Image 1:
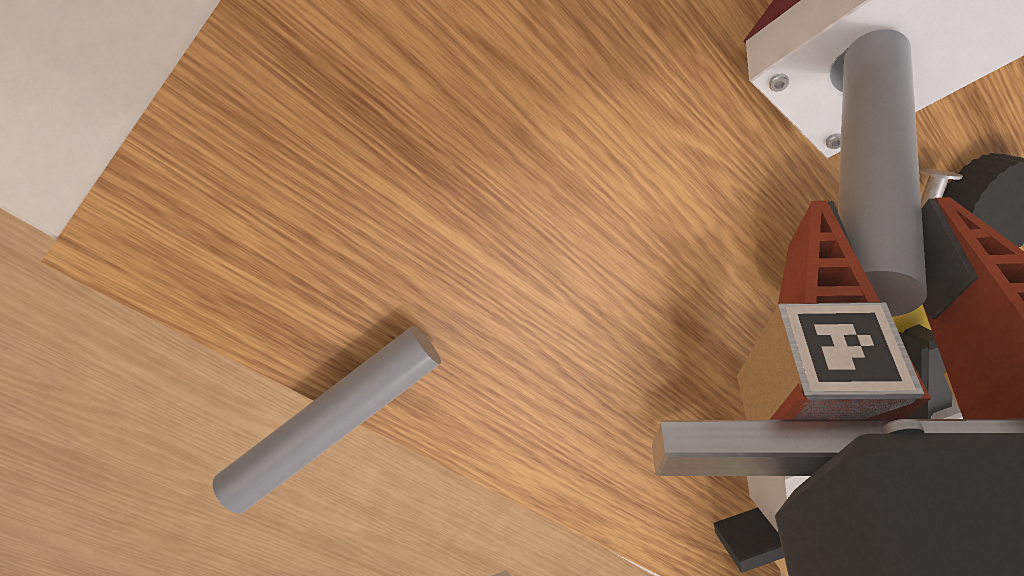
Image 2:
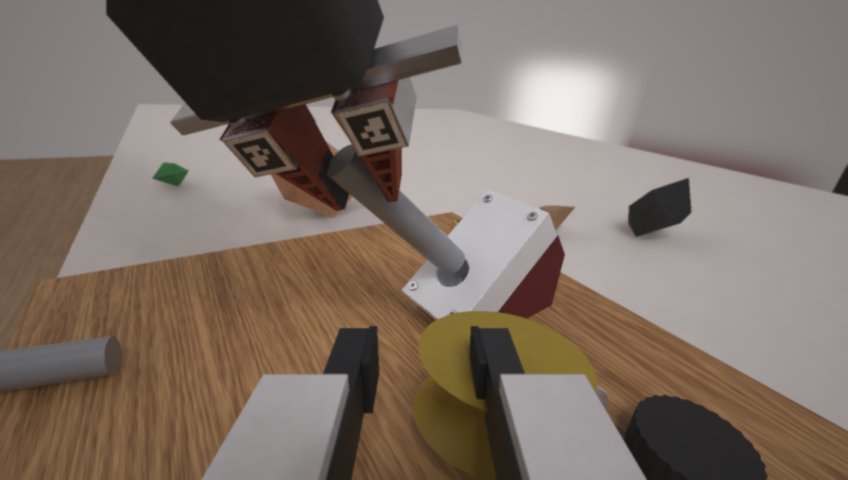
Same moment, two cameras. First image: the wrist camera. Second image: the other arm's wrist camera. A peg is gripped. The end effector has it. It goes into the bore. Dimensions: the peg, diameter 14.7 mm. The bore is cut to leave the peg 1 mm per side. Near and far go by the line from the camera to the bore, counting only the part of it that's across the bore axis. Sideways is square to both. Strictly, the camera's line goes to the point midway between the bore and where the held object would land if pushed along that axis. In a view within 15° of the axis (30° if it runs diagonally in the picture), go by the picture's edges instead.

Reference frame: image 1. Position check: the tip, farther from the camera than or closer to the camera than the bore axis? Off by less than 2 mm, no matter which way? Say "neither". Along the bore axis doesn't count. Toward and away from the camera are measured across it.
Closer

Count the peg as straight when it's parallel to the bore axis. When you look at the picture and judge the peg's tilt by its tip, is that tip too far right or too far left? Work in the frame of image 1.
The tip is too far right.

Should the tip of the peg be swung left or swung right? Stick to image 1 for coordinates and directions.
It should be swung left.
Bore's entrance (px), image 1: [865, 69]
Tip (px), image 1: [876, 56]
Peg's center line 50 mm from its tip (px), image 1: [878, 192]
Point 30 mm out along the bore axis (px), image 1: [886, 146]
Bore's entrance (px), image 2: [452, 271]
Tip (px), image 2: [452, 261]
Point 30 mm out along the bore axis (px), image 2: [425, 236]
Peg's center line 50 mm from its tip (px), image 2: [388, 203]
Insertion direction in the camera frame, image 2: [0.44, 0.56, 0.70]
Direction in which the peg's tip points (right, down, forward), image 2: [0.58, 0.51, 0.64]
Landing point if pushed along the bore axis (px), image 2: [453, 262]
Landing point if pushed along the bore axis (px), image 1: [875, 53]
